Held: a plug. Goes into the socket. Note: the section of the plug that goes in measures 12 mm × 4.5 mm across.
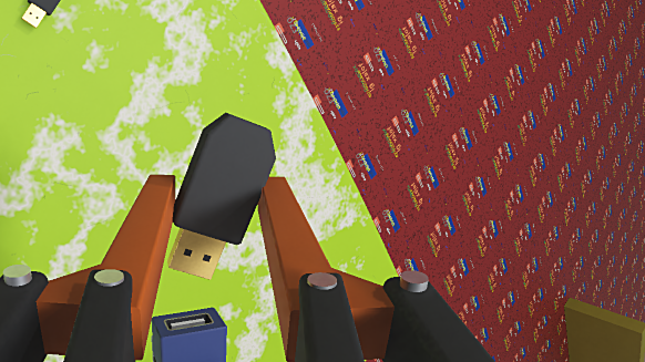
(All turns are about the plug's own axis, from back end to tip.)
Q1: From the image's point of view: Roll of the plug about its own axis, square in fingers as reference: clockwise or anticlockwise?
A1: Anticlockwise
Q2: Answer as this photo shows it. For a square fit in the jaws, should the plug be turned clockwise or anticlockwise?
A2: Clockwise
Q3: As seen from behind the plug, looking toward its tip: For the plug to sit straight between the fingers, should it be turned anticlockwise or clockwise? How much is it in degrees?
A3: 11° clockwise
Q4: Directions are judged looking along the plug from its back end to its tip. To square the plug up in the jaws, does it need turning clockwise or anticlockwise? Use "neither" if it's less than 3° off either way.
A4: Clockwise
